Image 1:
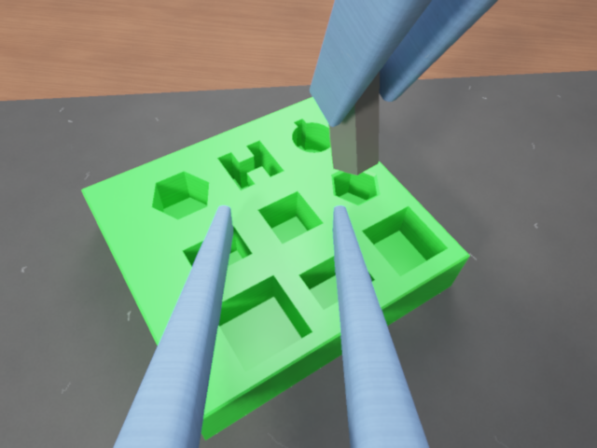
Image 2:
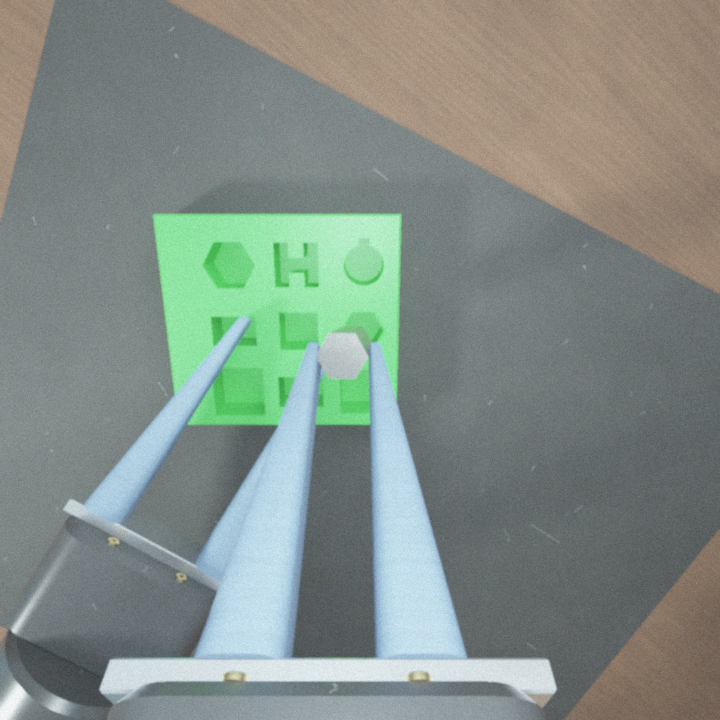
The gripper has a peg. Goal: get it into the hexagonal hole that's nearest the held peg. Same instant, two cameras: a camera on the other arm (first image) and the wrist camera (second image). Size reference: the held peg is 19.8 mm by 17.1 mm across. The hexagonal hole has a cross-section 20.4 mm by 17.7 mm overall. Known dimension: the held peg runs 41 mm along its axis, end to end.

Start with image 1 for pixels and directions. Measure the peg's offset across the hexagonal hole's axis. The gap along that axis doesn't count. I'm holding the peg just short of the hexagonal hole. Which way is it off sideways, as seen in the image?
Left.
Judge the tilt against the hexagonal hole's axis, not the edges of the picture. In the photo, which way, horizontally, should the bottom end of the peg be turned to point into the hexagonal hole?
Left
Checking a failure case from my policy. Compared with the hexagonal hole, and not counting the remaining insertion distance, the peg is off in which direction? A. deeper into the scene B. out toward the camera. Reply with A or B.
B
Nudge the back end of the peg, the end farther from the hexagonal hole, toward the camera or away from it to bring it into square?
Toward the camera
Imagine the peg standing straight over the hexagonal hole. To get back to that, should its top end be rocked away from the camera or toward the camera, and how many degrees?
Toward the camera, 3 degrees.
